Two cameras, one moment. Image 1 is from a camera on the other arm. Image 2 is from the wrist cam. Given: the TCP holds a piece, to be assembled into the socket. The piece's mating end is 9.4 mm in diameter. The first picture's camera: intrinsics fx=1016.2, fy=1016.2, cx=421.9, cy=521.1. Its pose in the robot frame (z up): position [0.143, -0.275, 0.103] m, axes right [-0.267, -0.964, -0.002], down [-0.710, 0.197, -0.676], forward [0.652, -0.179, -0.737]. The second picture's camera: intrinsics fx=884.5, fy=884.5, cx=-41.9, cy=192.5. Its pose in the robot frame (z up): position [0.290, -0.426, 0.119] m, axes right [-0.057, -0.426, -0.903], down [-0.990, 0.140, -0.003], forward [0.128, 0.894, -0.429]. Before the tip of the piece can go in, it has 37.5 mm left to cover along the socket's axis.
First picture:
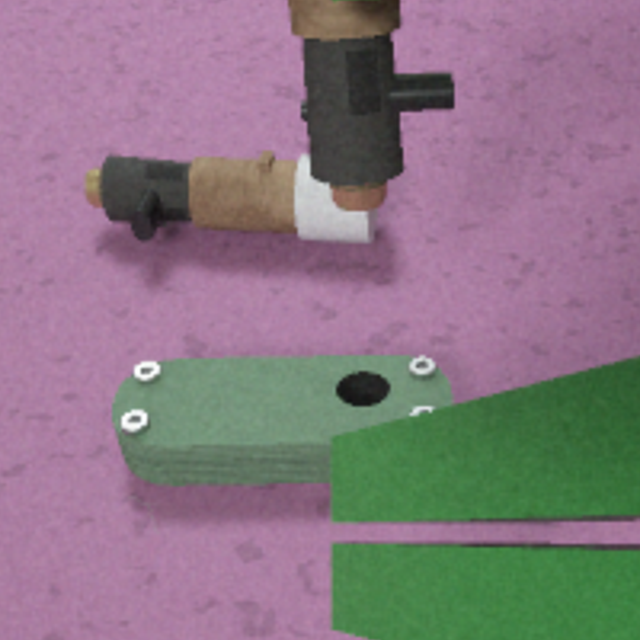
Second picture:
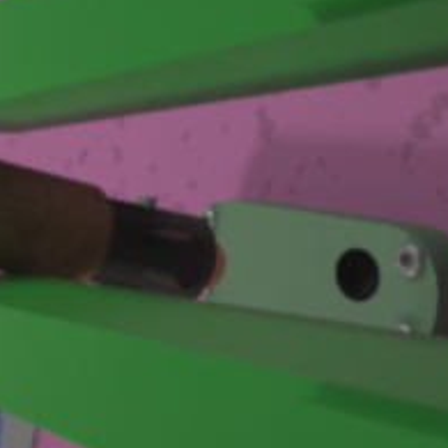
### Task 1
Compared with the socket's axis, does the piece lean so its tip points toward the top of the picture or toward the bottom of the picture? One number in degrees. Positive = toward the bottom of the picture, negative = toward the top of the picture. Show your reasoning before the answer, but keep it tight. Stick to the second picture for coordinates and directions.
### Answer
Tip at (209, 265)
30 mm back along its center line: (64, 231)
If it were straight, that would be at (61, 271)
The difference has a component of 40.2 px toward the top of the picture
At about 6.33 px/mm, that's 40.2 / 6.33 = 6.4 mm
Its tail end leans asin(6.4 / 30) = 12° that way, so its tip points toward the bottom of the picture
So: 12
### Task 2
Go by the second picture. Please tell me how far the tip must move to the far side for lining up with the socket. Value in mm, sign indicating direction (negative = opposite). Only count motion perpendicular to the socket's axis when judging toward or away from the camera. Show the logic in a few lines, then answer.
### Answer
The second picture: tip at (209, 265), socket at (356, 274)
The first picture: tip at (359, 203), socket at (363, 388)
Let g be the gap along the axis, d the offset away from the second picture's camera, and s the offset downward in the second picture
s ≈ -2.9 mm
In the second picture it looks 23.0 mm out along the axis: 0.65 g + 0.76 d + 0.01 s = 23.0
In the first picture it looks 30.7 mm out along the axis: 0.77 g - 0.11 d - 0.63 s = 30.7
Solving: g = 37.3 mm, d = -1.6 mm
So: 1.6
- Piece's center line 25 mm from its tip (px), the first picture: (347, 41)
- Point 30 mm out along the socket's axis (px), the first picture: (355, 253)
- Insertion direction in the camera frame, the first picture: [0.00, 0.68, 0.74]
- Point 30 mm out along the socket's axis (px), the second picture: (237, 280)
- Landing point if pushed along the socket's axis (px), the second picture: (363, 259)
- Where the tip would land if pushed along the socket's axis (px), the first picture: (368, 378)
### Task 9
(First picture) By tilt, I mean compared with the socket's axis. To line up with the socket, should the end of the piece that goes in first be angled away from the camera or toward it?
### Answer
away
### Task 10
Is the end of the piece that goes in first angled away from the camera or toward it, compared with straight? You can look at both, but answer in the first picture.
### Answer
toward
